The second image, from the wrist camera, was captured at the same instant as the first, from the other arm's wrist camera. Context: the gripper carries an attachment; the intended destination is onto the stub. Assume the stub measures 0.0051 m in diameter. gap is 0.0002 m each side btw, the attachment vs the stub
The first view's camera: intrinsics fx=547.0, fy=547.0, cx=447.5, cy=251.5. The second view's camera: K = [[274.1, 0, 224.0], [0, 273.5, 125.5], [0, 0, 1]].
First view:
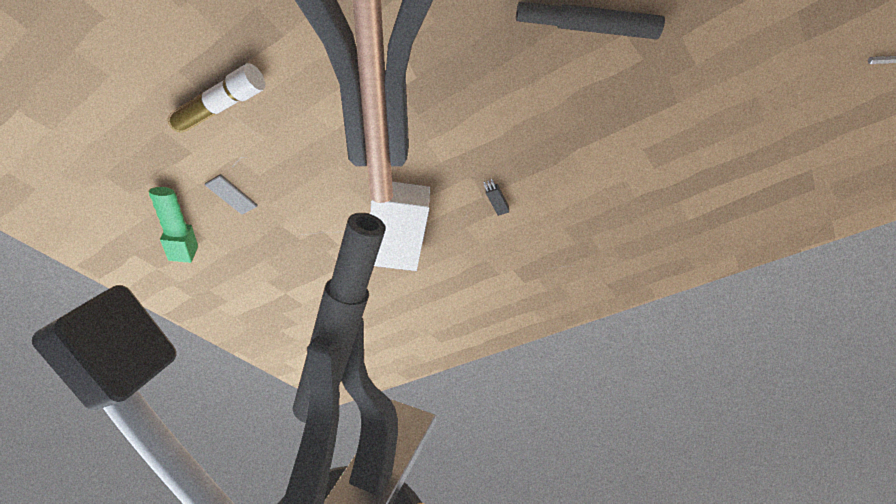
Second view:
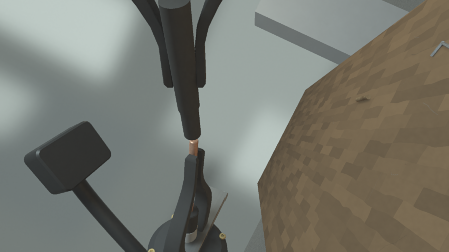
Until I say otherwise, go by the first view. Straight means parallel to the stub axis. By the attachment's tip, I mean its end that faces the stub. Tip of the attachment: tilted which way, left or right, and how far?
18° to the right
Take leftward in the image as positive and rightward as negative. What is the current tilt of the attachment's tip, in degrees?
-18°
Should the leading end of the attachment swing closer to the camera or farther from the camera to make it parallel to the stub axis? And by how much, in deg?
Farther, 3°
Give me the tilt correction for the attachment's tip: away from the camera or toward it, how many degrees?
Away from the camera, 3°
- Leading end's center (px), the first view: (367, 223)
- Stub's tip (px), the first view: (381, 198)
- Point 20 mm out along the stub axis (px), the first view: (386, 268)
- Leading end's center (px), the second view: (192, 134)
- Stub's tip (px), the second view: (194, 140)
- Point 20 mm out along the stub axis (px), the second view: (196, 109)
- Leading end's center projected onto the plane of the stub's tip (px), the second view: (192, 144)
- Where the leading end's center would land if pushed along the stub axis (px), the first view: (364, 197)
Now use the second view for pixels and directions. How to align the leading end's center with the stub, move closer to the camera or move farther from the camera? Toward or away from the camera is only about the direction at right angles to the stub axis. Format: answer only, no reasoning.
Farther
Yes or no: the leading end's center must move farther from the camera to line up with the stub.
Yes
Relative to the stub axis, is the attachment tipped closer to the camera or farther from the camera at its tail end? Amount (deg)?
Closer, 17°
